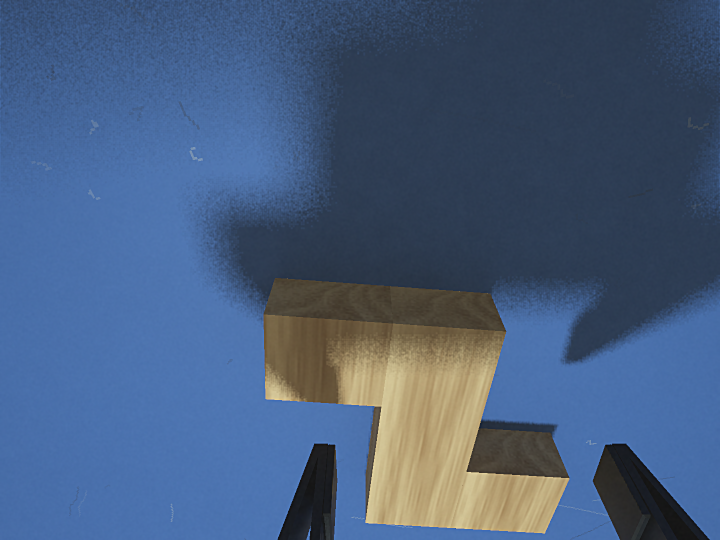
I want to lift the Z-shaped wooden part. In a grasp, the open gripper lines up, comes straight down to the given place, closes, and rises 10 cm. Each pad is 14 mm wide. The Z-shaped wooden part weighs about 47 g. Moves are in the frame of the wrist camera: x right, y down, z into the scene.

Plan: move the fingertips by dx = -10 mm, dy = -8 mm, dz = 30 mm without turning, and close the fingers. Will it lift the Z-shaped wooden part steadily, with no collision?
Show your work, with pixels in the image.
Open fingertips: (309, 398) and (517, 398)
Their height above the table: 5 mm
Way in: clear.
The fingers overlap it by 13 mm from their tips.
Width at the pads: 30 mm
Once gripped, the pads press on it head-on.
Weight: about 47 g
Center of mass: (422, 417), 5 mm horizontally from the middle of where it's gripped
The pads can hold that.
Answer: Yes
